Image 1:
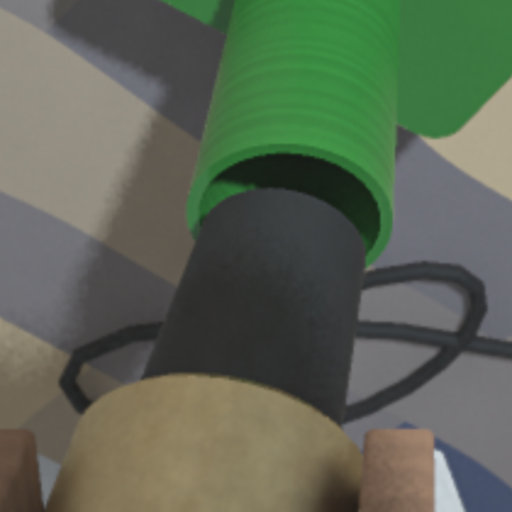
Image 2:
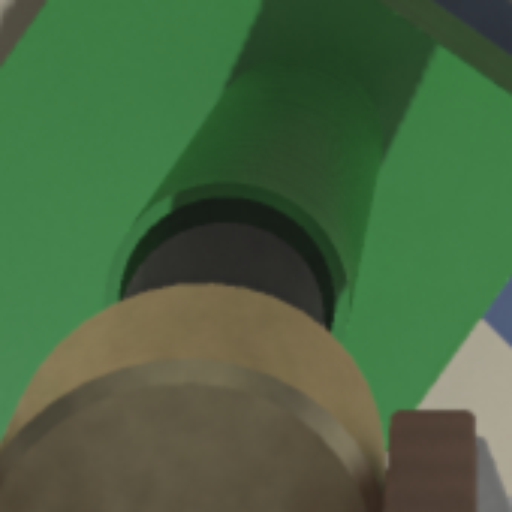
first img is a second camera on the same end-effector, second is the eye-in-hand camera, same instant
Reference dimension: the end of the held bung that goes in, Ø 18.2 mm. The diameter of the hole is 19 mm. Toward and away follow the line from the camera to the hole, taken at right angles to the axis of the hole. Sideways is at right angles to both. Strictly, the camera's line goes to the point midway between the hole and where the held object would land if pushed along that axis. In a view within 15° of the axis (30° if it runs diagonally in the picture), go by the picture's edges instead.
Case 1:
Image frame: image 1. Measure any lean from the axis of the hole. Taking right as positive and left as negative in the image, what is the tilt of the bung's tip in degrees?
5.6°
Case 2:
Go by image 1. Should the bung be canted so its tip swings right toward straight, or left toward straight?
Left
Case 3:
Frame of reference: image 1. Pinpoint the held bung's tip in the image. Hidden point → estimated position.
(282, 249)
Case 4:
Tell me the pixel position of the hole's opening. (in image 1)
(289, 219)
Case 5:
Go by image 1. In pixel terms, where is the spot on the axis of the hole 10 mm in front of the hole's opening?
(279, 298)
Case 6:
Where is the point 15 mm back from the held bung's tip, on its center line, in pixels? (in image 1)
(248, 377)
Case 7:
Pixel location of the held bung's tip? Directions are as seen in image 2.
(222, 322)
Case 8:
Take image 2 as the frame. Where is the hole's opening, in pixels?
(226, 303)
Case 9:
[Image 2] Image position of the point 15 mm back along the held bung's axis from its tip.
(207, 405)
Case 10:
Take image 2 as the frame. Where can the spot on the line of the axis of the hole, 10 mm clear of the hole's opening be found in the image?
(205, 353)
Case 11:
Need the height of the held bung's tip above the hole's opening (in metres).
0.0039
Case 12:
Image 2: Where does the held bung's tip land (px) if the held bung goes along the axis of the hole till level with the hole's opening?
(230, 303)
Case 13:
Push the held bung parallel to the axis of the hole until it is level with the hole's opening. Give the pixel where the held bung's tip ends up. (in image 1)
(286, 219)
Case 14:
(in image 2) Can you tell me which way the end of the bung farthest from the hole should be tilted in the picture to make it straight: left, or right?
Left
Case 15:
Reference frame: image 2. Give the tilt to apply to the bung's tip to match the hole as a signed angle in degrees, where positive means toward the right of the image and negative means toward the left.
+5.3°
